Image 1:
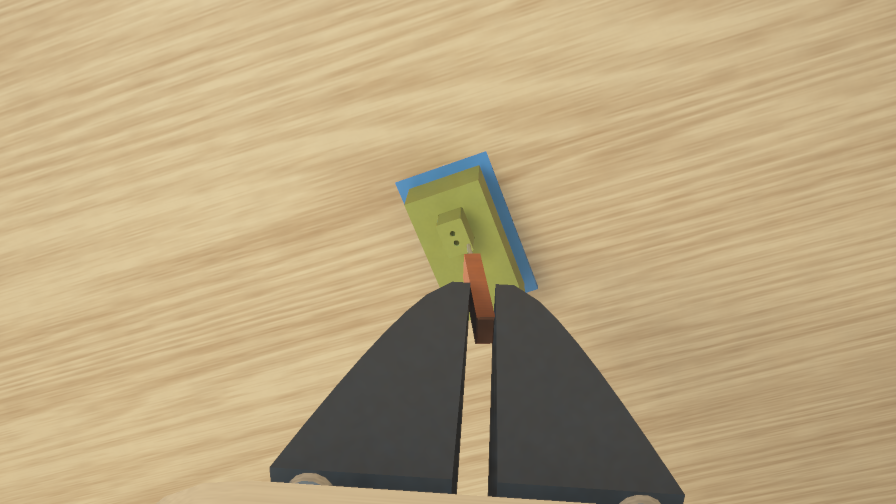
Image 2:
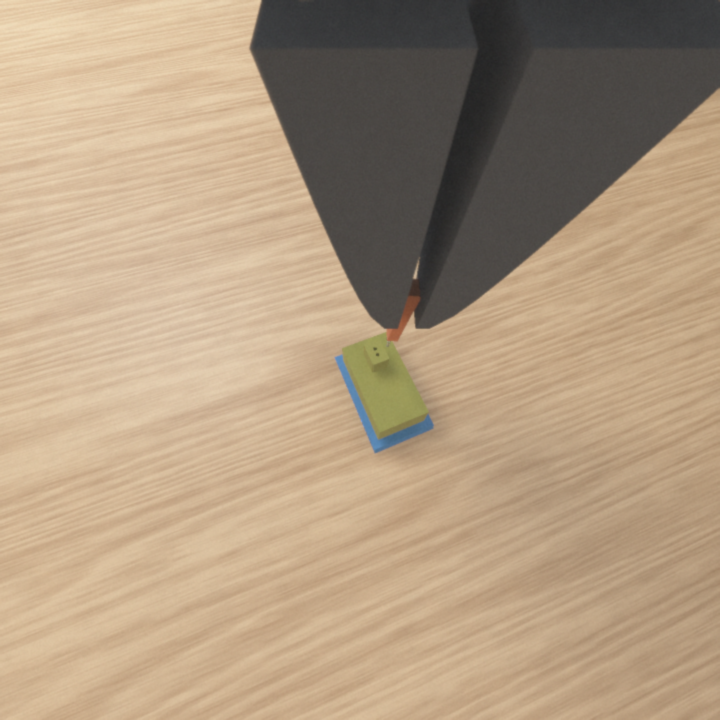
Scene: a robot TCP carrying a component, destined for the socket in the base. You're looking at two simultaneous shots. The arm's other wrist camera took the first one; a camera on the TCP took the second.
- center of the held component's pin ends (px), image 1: [468, 250]
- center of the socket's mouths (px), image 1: [454, 238]
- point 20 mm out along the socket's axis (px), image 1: [449, 277]
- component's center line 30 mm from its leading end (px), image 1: [483, 322]
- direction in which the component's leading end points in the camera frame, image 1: [-0.07, -0.48, 0.88]
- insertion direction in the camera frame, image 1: [0.06, -0.44, 0.90]
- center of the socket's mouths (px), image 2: [376, 351]
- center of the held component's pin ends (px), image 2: [387, 342]
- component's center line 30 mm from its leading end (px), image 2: [410, 293]
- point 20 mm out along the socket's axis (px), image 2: [379, 322]
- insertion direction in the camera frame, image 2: [0.00, 0.43, 0.90]
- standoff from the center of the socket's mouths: 6.6 mm
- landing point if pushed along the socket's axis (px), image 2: [386, 351]
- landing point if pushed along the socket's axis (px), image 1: [469, 238]
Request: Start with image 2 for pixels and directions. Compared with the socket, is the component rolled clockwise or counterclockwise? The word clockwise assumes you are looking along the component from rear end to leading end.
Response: clockwise
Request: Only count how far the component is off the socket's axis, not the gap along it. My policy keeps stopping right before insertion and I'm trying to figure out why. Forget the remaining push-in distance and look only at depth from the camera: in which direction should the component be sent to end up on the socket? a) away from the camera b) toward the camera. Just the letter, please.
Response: b
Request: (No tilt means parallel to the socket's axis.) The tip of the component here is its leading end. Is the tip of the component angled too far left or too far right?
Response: Too far left
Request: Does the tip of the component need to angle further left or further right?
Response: Further right
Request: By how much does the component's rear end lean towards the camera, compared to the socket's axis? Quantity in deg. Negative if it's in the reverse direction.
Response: 1
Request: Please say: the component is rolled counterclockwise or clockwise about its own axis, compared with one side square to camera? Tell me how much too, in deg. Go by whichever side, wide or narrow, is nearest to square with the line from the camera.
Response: counterclockwise, 24°
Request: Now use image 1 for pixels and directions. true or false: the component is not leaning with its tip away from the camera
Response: true
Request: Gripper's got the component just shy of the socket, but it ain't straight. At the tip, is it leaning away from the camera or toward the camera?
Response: Toward
